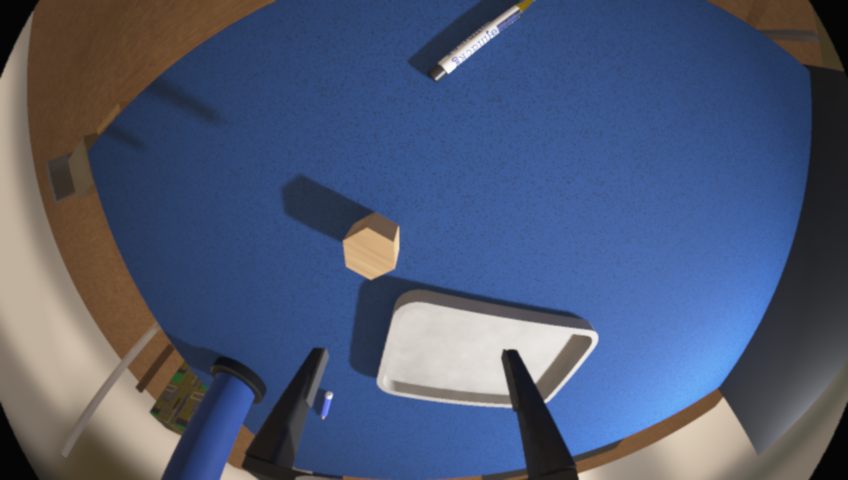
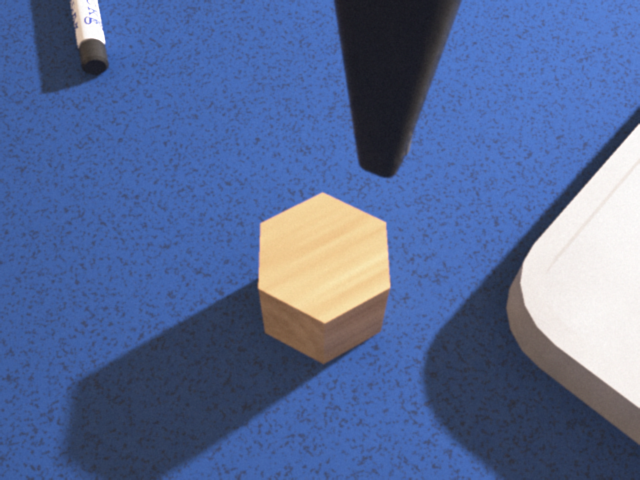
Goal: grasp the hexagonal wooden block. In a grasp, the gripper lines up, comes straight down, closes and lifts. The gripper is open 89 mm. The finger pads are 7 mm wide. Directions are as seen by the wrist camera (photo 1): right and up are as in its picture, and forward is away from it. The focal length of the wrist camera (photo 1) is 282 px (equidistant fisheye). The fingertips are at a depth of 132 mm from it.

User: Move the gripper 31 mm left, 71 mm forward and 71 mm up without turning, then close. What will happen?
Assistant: A finger catches its edge, and pushes it aside.

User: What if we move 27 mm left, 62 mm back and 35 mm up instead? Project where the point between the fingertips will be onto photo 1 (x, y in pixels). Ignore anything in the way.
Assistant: (303, 322)

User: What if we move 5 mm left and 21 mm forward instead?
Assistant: (405, 341)

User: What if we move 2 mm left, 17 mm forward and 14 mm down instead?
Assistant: (409, 366)

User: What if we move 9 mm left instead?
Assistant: (394, 355)

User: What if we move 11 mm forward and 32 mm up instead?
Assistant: (413, 290)

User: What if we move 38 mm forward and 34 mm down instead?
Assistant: (415, 379)

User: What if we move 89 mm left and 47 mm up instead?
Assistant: (248, 260)

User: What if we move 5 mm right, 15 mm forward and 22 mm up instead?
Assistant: (423, 306)
